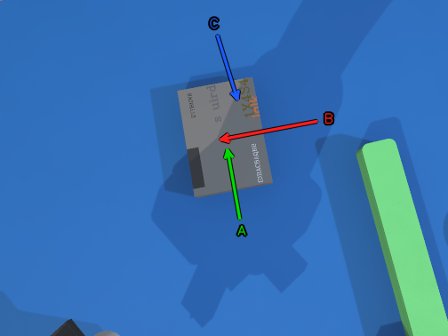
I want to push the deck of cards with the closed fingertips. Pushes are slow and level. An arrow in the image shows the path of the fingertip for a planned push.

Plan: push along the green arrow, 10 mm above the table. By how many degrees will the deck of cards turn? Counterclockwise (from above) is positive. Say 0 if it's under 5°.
0
